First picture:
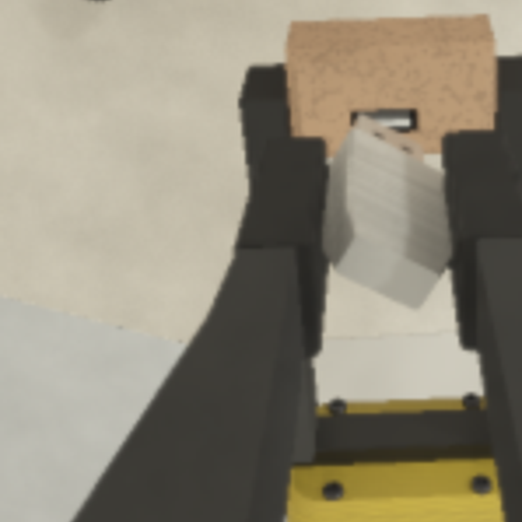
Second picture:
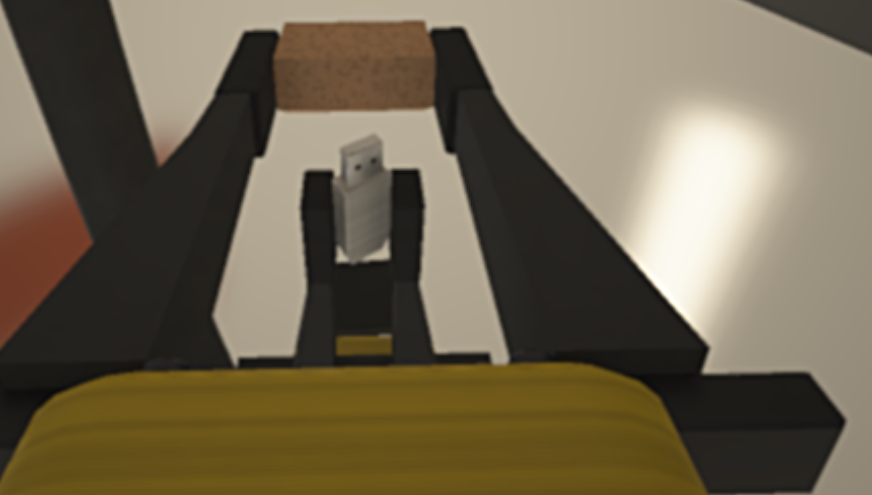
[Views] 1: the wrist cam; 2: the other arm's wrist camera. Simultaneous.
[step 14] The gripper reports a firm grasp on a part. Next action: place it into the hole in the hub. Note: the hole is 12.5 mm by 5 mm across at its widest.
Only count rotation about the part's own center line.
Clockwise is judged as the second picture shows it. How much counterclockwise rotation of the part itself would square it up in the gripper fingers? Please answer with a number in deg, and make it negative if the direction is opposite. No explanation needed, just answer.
-31
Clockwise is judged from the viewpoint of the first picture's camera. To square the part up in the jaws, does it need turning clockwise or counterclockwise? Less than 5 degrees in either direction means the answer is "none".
counterclockwise
